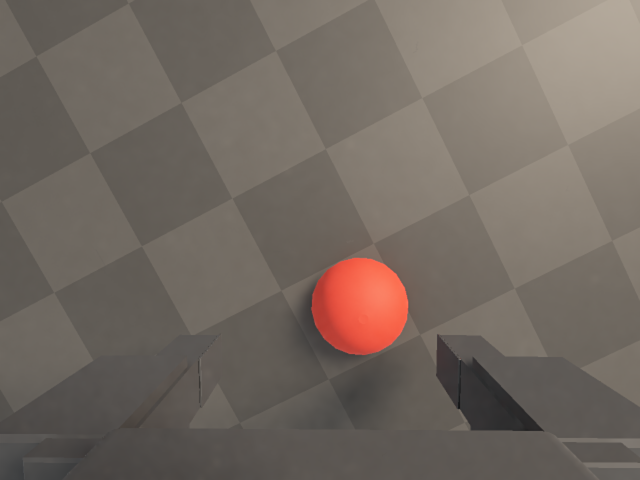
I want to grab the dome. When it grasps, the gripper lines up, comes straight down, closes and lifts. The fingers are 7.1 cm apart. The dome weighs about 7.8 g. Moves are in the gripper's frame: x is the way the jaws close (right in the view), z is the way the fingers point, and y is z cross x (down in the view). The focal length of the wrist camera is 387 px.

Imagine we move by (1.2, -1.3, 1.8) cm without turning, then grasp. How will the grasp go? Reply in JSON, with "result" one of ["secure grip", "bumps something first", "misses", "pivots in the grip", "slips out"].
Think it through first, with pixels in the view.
Open fingertips: (265, 303) and (456, 303)
Their height above the table: 0.5 cm
Way in: clear.
The fingers overlap it by 1.4 cm from their tips.
Width at the pads: 3.5 cm
Once gripped, the pads press on it about 15° from head-on.
Weight: about 7.8 g
Center of mass: (360, 310), 0.2 cm horizontally from the middle of where it's gripped
The pads can hold that.
Answer: {"result": "secure grip"}

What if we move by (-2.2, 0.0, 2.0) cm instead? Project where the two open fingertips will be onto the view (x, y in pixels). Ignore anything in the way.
(180, 334) and (363, 334)
